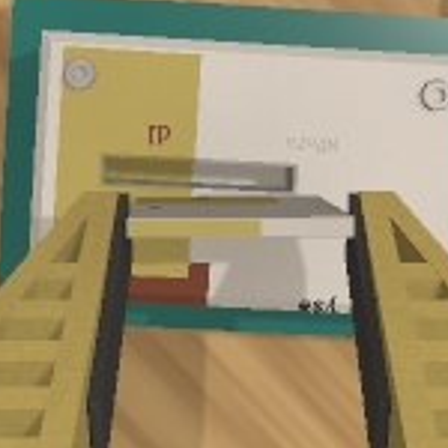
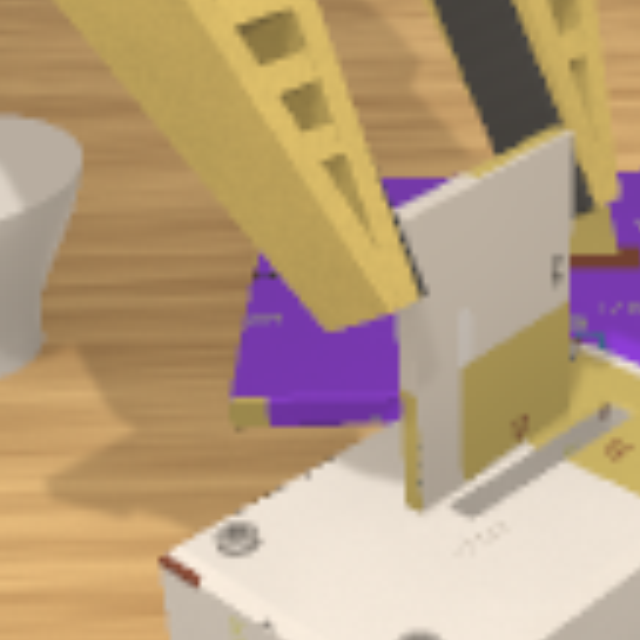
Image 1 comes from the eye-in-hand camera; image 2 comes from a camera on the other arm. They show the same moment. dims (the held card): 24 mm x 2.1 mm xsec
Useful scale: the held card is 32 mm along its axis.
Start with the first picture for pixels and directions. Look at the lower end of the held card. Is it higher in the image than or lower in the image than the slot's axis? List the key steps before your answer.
Leading end at (228,204), slot at (198,175)
Gap along the axis ≈ 0.2 mm
Pushed straight in, it lands at (228,204)
Its miss has a component of 28.8 px down in the image
Scale that way ≈ 7.55 px/mm
Offset = 28.8 / 7.55 = 3.8 mm
=> lower

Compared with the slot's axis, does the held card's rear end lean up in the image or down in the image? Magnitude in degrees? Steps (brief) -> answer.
Leading end at (228,204)
30 mm back along its center line: (240,225)
If it were straight, that would be at (240,225)
The difference has a component of 0.0 px down in the image
At about 9.34 px/mm, that's 0.0 / 9.34 = 0.0 mm
Its rear end leans asin(0.0 / 30) = 0° that way
=> 0 deg

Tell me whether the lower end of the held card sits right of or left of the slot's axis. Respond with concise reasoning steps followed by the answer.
Leading end at (228,204), slot at (198,175)
Gap along the axis ≈ 0.2 mm
Pushed straight in, it lands at (228,204)
Its miss has a component of 29.6 px right
Scale that way ≈ 7.55 px/mm
Offset = 29.6 / 7.55 = 3.9 mm
=> right
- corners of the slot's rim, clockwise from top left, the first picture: (103,156), (294,167), (293,193), (101,182)
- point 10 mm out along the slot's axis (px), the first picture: (200,179)
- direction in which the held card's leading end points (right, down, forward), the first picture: [-0.05, -0.01, 1.00]
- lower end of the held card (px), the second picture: (491,457)
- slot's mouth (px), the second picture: (544,454)
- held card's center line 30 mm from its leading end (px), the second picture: (485,187)
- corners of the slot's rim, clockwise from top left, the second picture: (446,501), (609,399), (634,410), (472,515)
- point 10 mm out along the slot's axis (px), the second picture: (544,369)
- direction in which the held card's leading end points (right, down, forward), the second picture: [0.04, 0.87, 0.48]
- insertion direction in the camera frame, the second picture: [0.04, 0.87, 0.48]
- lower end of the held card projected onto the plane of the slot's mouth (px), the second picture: (491,458)

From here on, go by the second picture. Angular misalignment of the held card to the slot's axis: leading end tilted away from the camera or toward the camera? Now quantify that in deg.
0 deg

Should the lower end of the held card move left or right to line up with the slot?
right

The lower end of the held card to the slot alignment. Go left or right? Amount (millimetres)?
right, 5.4 mm
